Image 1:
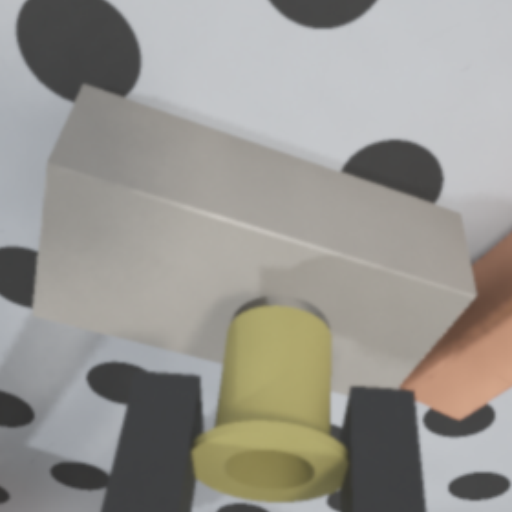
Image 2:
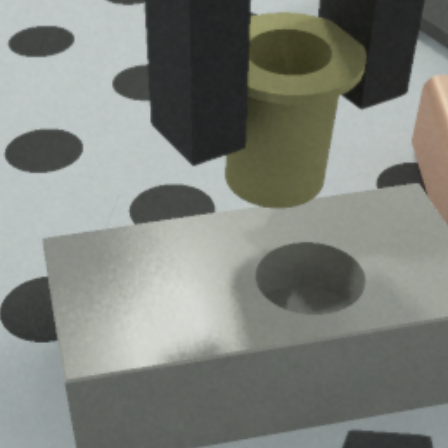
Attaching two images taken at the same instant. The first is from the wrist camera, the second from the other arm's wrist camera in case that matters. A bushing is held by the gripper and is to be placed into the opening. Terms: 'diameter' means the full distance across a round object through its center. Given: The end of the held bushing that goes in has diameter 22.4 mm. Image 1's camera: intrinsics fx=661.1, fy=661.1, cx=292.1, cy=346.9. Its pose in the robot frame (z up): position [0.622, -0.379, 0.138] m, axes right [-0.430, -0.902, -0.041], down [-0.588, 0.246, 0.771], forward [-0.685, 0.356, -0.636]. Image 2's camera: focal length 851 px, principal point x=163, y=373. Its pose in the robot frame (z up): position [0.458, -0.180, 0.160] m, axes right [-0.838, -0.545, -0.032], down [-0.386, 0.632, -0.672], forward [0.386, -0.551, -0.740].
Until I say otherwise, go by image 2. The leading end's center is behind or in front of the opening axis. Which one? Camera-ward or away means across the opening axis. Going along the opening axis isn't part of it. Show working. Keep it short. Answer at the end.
Image 2: leading end at x=274, y=175, opening at x=310, y=277
Image 1: leading end at x=279, y=339, opening at x=279, y=330
Let g be the gap along the axis, d the offset away from image 2's camera, and s the offset to the right in image 2
s ≈ -10.2 mm
In image 2 it looks 21.6 mm out along the axis: 0.76 g + 0.66 d + 0.02 s = 21.6
In image 1 it looks 1.9 mm out along the axis: 0.76 g - 0.52 d + 0.4 s = 1.9
Solving: g = 17.0 mm, d = 13.4 mm
=> Behind

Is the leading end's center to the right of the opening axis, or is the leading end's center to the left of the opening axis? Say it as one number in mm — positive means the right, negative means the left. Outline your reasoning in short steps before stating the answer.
Leading end at x=274, y=175, opening at x=310, y=277
Gap along the axis ≈ 17.2 mm
Pushed straight in, it lands at x=269, y=236
Its miss has a component of 44.2 px to the left
Scale that way ≈ 4.31 px/mm
Offset = 44.2 / 4.31 = 10.3 mm
=> -10.3

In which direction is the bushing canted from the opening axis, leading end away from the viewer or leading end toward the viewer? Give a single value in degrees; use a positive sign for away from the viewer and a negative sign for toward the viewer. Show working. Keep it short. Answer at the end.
If it were straight, the bushing would be seen about 55° from end-on
It's seen about 52° from end-on
Its tail end leans 55 - 52 = 3° toward the viewer, so its leading end points away from the viewer
=> 3
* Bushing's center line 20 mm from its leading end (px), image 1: x=273, y=421
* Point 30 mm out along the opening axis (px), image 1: x=272, y=433
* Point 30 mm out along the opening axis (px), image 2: x=324, y=164
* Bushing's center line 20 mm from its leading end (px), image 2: x=283, y=97
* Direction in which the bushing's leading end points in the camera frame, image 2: [0.01, 0.63, 0.78]
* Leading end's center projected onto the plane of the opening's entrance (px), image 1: x=283, y=281
